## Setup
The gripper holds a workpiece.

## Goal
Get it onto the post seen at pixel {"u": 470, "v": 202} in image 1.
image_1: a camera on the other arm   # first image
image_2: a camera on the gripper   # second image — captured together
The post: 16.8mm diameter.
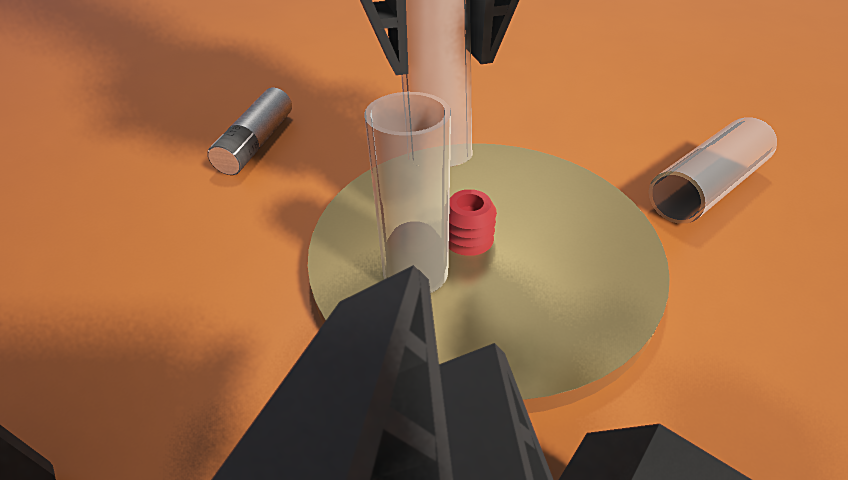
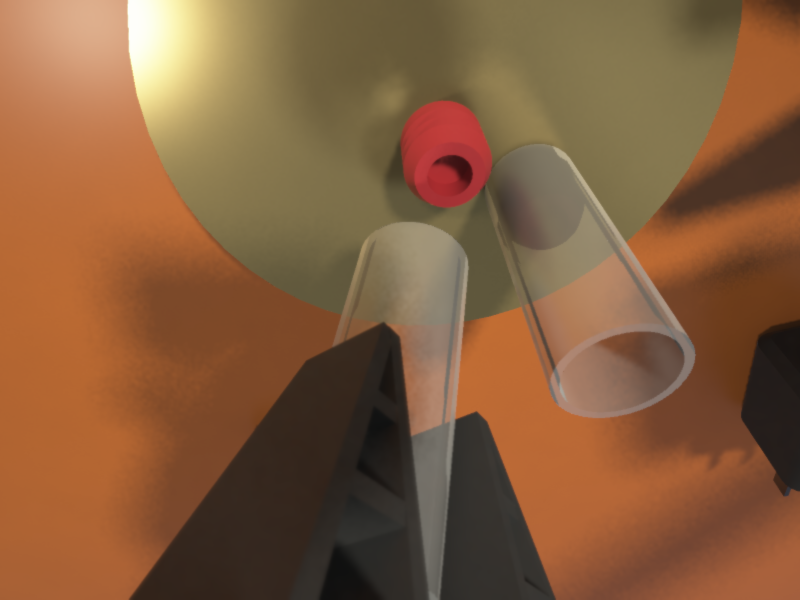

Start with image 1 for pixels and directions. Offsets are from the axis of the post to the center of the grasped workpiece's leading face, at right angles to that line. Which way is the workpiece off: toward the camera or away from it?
Away from the camera, 10.4 mm.
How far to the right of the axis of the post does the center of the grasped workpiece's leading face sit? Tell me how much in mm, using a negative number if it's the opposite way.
-9.7
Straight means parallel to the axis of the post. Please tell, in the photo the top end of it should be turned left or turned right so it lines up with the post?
right
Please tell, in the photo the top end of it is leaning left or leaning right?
left
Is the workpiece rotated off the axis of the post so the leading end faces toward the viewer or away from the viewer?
toward
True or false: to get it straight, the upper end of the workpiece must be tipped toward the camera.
True
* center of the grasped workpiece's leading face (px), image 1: [440, 156]
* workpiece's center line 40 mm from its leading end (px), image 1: [433, 14]
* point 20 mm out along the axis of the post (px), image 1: [473, 146]
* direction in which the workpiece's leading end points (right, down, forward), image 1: [0.06, 0.86, 0.51]
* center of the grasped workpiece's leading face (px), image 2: [414, 263]
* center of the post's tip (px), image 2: [450, 176]
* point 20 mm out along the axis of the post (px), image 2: [465, 238]
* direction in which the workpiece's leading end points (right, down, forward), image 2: [0.15, -0.73, 0.66]
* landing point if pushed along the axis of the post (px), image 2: [410, 234]
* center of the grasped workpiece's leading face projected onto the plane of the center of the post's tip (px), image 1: [440, 181]
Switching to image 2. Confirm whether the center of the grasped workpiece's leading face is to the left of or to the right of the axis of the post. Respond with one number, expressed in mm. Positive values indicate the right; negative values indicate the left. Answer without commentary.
-9.2
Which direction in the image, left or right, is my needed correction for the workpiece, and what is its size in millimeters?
Right, 9.2 mm
